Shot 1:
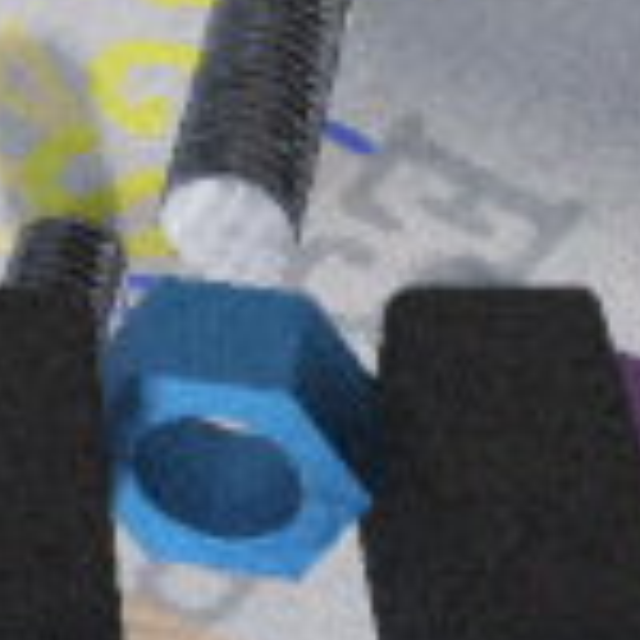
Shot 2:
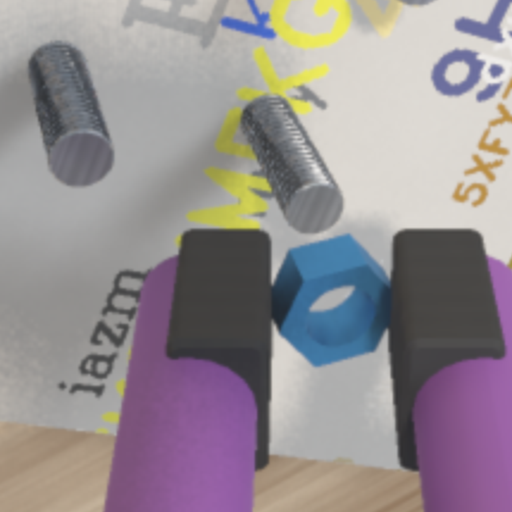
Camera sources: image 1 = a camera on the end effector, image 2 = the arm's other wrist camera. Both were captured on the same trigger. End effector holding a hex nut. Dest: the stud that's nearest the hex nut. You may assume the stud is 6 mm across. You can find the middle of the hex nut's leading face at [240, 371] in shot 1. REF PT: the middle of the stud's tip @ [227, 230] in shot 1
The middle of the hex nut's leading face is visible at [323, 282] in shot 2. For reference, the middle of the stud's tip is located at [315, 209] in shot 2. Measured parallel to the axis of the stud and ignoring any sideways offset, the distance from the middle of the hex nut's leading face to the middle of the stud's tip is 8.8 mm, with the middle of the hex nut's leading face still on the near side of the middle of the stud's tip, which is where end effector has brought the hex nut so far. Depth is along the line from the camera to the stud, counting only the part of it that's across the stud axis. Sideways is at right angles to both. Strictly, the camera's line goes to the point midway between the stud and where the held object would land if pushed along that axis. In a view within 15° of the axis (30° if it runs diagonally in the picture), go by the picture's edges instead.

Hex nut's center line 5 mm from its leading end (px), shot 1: [217, 476]
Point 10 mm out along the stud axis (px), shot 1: [182, 420]
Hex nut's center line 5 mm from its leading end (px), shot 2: [340, 316]
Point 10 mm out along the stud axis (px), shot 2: [348, 270]
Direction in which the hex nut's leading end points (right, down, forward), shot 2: [-0.27, -0.46, 0.85]
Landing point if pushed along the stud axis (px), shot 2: [296, 228]
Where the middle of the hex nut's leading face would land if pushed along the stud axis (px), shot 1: [276, 206]
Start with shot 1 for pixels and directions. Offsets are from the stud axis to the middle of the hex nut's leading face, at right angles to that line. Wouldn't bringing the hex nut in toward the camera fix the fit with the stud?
No
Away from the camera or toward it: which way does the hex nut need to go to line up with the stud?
away
